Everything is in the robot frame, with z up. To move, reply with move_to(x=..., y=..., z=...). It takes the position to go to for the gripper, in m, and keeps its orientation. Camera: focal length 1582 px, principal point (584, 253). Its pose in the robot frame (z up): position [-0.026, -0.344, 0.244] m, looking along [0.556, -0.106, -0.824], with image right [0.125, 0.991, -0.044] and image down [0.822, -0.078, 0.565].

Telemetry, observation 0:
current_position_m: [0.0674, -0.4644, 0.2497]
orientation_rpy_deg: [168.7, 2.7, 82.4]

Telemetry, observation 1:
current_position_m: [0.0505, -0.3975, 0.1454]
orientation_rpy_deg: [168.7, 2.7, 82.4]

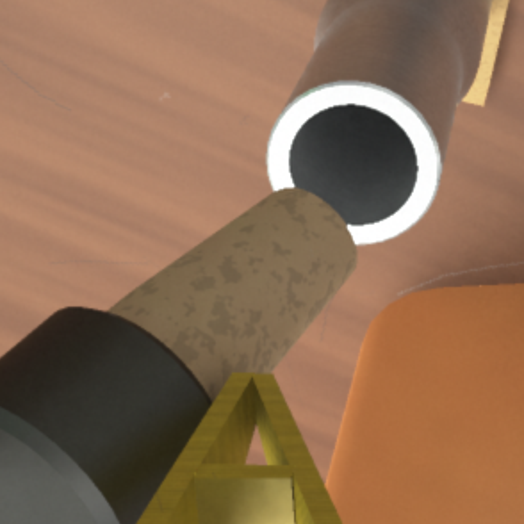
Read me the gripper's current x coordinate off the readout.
0.0505 m
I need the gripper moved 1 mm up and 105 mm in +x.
move_to(x=0.1555, y=-0.3975, z=0.1464)
